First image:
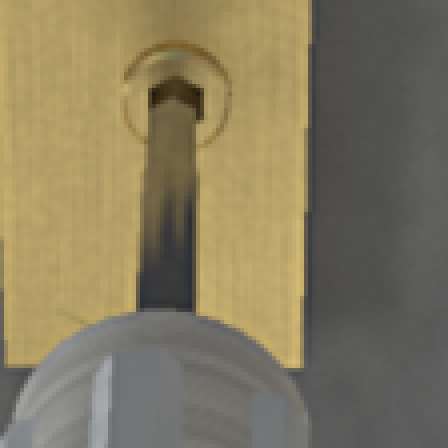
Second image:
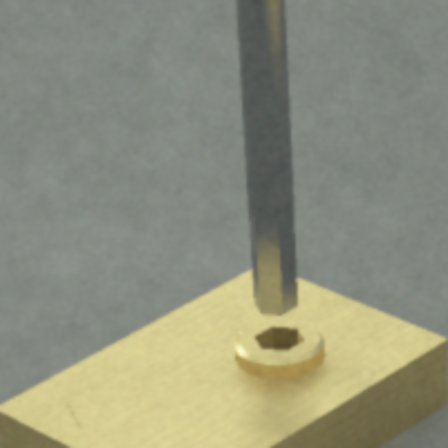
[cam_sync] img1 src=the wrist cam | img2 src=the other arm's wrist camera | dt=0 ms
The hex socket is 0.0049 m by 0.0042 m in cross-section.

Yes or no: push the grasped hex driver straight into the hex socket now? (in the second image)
Yes. It's lined up and straight, so slide it straight in.

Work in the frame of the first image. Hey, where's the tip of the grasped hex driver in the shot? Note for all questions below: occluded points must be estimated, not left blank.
x=172, y=122

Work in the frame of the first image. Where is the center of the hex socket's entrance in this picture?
x=175, y=104

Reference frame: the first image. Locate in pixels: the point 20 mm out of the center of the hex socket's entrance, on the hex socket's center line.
x=172, y=220

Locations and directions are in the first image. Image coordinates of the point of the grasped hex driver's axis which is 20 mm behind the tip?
x=168, y=240

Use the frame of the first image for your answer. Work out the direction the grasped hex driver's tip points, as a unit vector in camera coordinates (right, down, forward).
[0.00, -0.62, 0.78]

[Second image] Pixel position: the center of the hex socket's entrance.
x=279, y=338

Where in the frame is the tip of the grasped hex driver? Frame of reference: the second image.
x=276, y=306

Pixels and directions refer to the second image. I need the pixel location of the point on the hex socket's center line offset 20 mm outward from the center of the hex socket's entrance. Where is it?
x=269, y=141

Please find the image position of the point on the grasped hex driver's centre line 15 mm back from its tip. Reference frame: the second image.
x=268, y=158

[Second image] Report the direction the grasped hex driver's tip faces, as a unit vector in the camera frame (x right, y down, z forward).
[0.06, 0.83, 0.56]

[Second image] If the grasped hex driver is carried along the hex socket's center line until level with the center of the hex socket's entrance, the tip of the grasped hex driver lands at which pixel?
x=277, y=337

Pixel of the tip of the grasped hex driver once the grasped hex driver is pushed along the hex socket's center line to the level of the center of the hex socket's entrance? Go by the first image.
x=173, y=104

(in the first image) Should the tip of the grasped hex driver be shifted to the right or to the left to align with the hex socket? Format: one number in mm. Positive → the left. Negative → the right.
0

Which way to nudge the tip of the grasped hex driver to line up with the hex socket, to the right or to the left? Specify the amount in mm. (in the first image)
0 mm
